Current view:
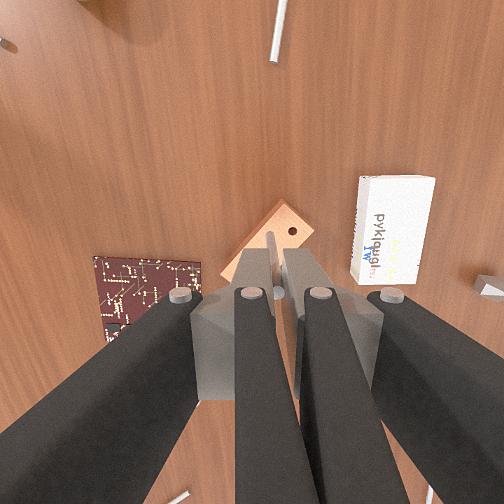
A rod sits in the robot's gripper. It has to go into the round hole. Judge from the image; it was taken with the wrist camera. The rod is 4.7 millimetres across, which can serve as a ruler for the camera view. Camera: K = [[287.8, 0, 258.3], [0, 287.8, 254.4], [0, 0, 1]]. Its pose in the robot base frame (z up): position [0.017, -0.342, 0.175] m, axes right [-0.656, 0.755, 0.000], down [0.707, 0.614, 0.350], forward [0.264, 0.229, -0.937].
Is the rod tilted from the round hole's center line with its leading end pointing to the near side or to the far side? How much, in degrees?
0°
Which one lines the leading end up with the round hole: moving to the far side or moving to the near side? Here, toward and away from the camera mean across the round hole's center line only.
Far side
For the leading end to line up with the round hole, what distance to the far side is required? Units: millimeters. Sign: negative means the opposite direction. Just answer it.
8.1
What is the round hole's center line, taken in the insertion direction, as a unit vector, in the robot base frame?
[0.00, 0.00, -1.00]
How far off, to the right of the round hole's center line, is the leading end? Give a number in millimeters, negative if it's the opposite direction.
-12.6
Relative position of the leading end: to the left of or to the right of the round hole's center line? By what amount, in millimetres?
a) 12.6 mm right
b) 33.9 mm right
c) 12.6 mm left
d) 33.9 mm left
c
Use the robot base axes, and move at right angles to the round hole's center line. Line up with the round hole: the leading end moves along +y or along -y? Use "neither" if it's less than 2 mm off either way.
+y
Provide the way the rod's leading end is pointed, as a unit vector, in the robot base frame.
[0.00, 0.00, -1.00]
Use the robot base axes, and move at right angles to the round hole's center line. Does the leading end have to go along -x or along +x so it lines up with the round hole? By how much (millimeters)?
6.2 mm -x
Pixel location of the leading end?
(270, 235)
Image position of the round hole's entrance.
(292, 231)
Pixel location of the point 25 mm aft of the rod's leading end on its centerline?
(272, 251)
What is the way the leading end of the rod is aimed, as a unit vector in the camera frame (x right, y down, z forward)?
[0.00, -0.35, 0.94]
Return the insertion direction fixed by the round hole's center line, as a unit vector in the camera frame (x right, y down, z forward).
[0.00, -0.35, 0.94]
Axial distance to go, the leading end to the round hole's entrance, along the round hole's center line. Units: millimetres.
22.7 mm
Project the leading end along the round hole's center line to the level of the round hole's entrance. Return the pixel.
(268, 224)
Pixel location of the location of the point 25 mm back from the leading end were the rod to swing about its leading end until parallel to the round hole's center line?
(272, 251)
